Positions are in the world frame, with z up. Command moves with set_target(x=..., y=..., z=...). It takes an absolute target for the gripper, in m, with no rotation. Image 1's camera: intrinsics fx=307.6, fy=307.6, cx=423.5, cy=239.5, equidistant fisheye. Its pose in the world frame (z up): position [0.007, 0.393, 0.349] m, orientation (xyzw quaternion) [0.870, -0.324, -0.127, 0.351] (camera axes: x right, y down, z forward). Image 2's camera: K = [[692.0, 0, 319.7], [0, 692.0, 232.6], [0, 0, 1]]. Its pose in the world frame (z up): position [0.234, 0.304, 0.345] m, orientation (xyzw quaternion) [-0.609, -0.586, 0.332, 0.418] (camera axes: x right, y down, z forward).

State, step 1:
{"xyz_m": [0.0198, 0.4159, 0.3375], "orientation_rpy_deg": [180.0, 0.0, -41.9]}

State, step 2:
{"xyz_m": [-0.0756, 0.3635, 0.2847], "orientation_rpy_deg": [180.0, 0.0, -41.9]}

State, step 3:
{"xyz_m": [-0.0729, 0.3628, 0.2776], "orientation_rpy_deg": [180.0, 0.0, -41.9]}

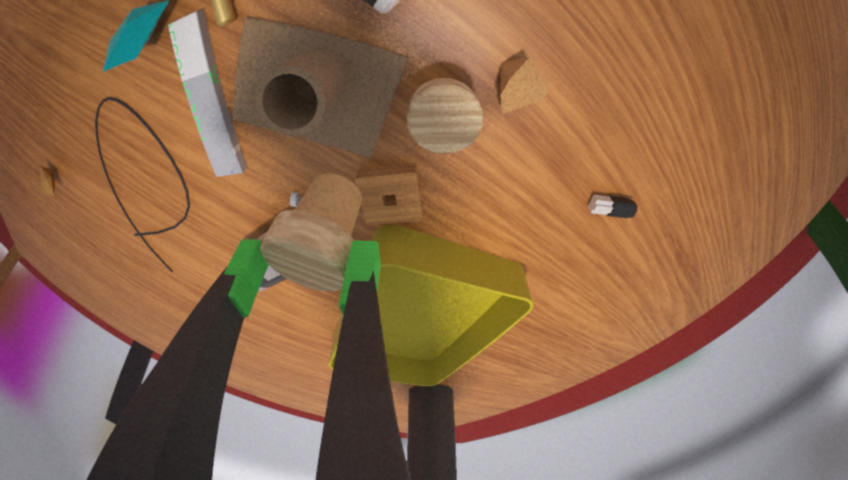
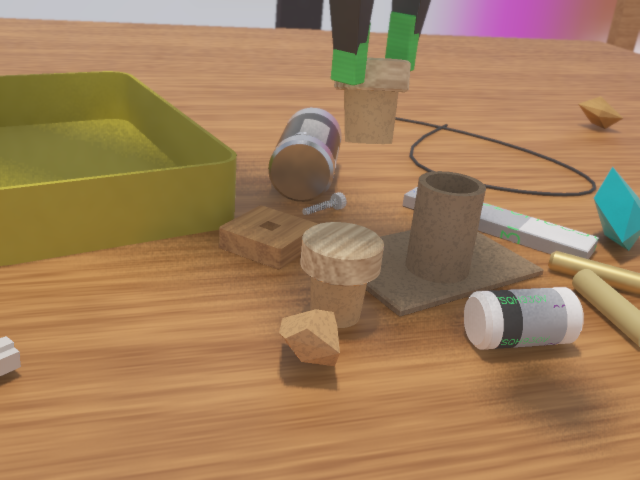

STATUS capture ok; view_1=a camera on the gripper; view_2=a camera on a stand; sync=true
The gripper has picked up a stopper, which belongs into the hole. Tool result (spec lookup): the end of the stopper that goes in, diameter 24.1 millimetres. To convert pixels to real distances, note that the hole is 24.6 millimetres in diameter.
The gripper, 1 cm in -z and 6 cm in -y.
set_target(x=-0.0729, y=0.3028, z=0.2676)

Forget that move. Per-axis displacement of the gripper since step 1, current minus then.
[-0.0927, -0.0531, -0.0599]
